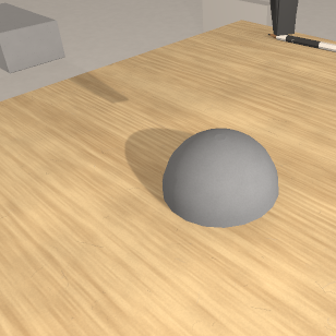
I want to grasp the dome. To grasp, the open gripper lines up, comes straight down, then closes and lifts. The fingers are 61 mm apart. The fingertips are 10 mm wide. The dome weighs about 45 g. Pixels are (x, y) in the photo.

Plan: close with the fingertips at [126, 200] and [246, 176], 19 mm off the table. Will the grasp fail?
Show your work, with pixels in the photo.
Way in: a finger hits the dome at [244, 156].
Answer: Yes
